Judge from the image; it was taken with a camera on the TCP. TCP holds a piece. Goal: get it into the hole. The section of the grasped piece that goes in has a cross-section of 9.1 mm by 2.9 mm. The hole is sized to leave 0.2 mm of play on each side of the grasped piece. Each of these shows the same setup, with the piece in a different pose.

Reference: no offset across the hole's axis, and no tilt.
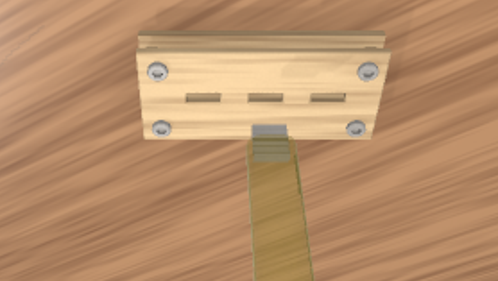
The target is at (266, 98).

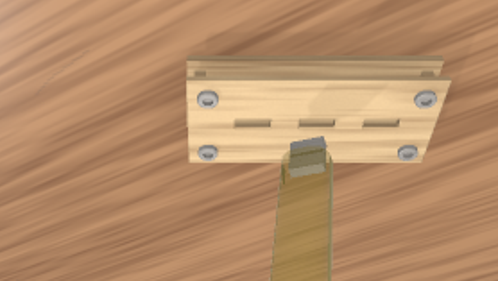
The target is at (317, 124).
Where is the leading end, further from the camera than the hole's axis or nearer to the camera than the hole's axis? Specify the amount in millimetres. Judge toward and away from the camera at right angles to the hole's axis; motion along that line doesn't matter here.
Further, 2.3 mm

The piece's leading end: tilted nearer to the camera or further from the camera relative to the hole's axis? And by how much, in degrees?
Further, 9.4°
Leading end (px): (308, 143)
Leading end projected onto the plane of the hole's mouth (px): (306, 131)
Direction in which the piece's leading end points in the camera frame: [0.15, -0.62, 0.77]
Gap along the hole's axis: 4.2 mm

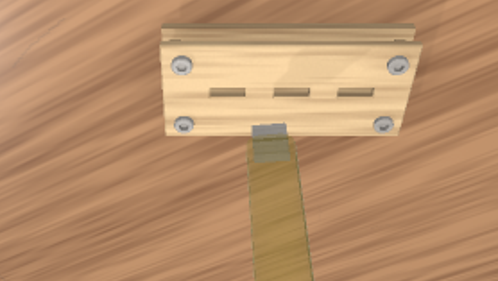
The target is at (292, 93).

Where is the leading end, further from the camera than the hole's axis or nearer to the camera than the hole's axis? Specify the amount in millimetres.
Further, 2.9 mm

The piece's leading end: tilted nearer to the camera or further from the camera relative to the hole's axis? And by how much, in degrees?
0.0°
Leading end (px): (268, 127)
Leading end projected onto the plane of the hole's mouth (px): (266, 104)
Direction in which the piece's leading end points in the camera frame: [0.00, -0.68, 0.73]
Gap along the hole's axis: 9.3 mm
